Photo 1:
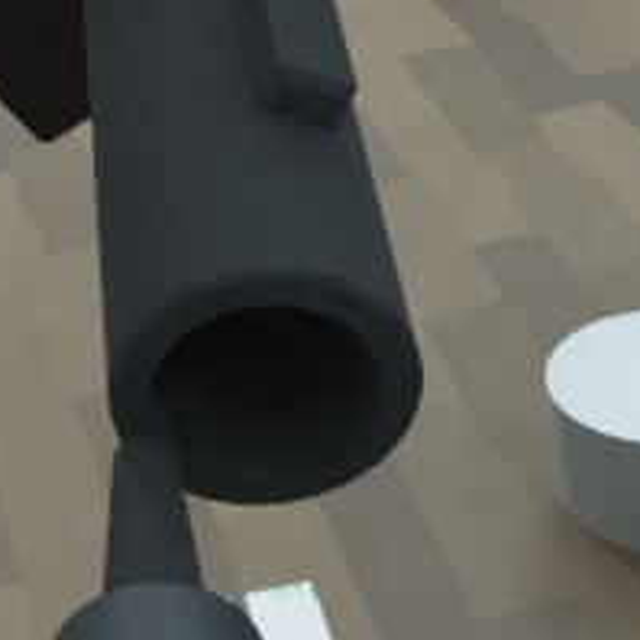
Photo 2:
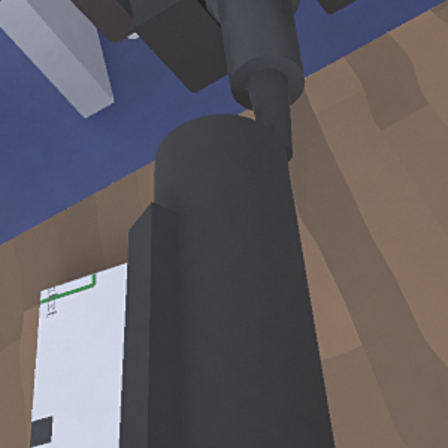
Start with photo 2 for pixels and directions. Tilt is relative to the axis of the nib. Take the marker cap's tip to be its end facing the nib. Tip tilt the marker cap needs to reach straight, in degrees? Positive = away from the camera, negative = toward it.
-2°
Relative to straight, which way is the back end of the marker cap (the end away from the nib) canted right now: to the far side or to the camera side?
Camera side
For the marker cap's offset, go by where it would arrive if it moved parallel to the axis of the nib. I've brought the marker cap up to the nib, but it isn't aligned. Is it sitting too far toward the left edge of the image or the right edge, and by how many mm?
The left edge, 5.8 mm
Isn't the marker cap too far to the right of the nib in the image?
No
